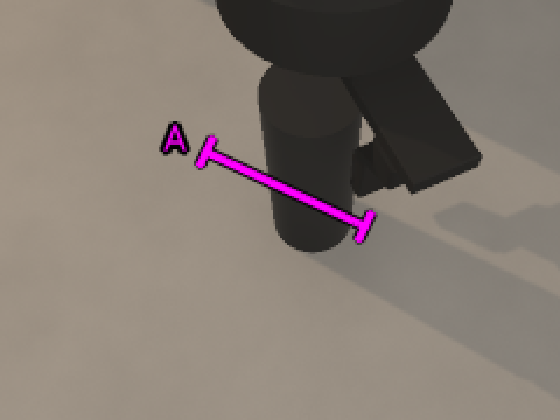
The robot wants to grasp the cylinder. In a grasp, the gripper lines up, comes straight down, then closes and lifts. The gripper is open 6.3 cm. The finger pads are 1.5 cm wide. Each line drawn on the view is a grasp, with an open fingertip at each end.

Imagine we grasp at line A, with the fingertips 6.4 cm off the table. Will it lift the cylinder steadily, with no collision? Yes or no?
No
